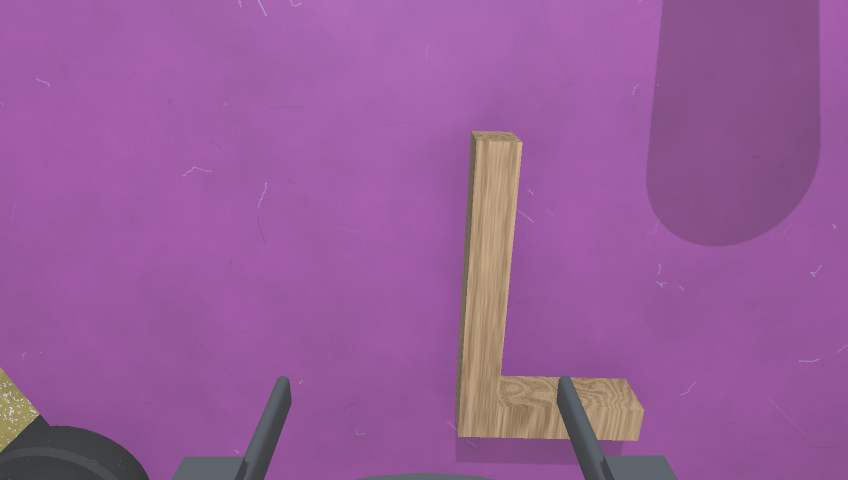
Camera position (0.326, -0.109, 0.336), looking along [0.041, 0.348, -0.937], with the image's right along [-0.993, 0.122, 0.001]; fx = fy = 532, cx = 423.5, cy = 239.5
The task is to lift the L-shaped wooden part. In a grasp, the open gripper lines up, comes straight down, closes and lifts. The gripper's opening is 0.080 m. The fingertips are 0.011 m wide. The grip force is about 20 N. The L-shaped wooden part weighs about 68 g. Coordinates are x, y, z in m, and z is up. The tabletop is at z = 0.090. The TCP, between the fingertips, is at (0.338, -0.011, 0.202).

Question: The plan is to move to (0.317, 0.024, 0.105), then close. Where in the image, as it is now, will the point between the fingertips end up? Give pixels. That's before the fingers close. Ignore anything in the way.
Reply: (475, 324)

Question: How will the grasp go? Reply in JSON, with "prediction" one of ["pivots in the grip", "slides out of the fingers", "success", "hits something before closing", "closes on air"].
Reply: {"prediction": "success"}
